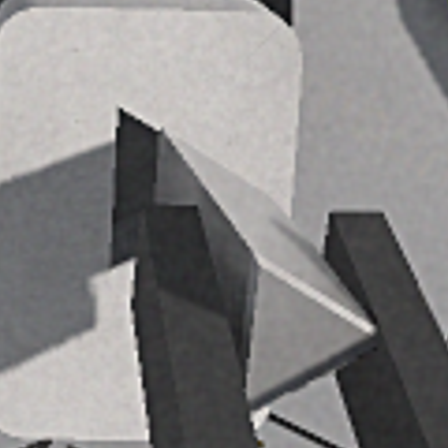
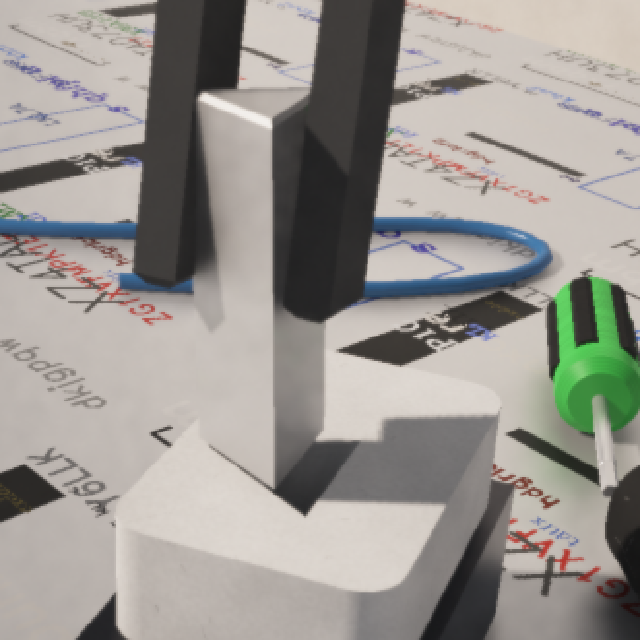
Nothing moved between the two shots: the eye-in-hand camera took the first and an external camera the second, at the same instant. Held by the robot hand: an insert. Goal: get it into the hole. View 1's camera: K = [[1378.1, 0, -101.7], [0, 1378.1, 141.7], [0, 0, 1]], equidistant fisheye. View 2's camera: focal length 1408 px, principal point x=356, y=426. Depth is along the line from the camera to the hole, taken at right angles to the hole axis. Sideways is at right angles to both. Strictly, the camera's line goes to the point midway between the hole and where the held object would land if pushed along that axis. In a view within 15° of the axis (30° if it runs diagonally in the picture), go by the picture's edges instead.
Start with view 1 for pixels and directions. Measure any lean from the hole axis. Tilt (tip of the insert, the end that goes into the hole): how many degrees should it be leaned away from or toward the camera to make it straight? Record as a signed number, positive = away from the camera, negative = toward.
2°

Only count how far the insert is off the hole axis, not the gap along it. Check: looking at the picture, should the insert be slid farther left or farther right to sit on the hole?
Farther left

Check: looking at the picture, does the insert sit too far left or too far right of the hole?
Too far right

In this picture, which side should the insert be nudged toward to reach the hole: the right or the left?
It should be nudged toward the left.

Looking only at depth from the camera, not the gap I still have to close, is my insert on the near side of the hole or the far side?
It's on the far side.

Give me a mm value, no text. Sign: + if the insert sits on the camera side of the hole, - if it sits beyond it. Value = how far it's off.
-2.3

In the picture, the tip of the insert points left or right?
left

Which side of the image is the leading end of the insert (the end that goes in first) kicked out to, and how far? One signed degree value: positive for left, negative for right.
3°
